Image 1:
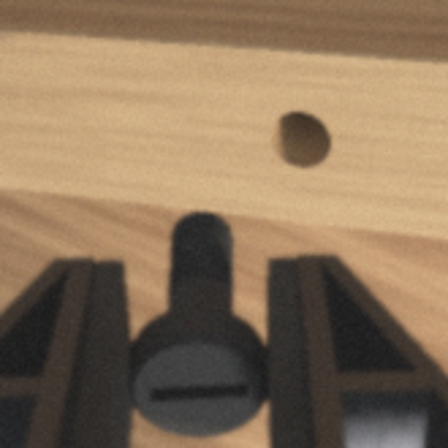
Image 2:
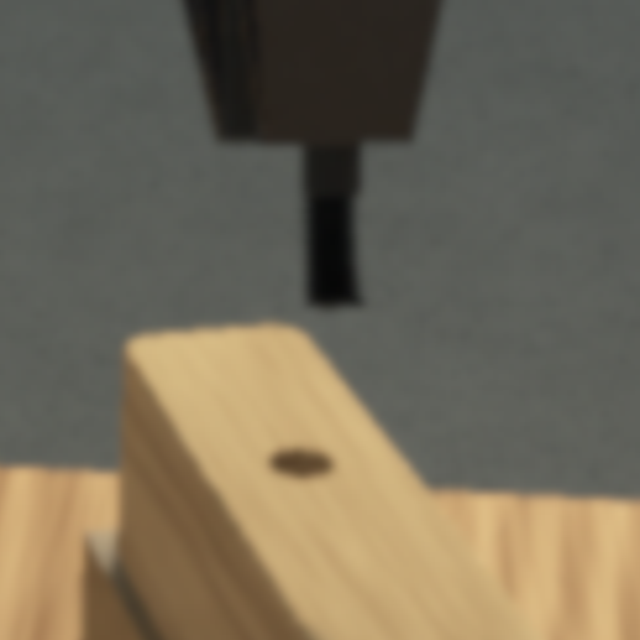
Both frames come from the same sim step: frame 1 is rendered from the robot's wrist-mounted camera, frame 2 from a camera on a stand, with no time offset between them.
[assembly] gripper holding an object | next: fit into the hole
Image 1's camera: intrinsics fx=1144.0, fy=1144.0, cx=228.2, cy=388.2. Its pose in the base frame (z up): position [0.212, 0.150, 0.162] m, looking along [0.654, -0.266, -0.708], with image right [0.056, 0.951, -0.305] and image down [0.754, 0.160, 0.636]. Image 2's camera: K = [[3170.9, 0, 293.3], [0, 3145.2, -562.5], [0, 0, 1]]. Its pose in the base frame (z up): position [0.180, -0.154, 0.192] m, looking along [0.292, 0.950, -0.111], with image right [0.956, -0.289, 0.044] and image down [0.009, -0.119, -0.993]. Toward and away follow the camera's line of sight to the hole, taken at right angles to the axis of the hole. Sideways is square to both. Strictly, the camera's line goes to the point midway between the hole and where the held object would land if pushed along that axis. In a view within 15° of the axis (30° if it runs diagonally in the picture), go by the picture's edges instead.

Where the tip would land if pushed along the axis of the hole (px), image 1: (256, 144)
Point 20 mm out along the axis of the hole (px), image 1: (243, 246)
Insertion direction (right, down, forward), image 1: [0.31, -0.64, 0.71]
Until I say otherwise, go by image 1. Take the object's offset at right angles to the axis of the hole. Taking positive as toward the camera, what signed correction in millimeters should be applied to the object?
+3.2 mm
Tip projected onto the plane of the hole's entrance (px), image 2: (326, 483)
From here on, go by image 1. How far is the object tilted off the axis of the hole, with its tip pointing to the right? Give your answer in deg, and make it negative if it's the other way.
-16
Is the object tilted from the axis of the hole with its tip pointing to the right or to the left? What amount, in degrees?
16° left
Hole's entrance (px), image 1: (300, 140)
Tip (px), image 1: (202, 235)
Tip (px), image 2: (335, 306)
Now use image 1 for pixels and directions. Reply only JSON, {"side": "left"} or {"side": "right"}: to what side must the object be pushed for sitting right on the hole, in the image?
{"side": "right"}
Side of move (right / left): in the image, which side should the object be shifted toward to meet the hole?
Right
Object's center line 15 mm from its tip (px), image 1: (199, 338)
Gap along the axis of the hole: 17.6 mm
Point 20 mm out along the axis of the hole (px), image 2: (310, 263)
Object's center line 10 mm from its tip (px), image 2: (332, 197)
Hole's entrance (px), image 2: (301, 463)
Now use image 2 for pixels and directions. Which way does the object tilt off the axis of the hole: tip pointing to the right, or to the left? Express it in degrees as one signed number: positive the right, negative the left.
+4
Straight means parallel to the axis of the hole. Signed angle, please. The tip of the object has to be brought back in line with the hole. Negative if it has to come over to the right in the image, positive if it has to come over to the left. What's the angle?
4°
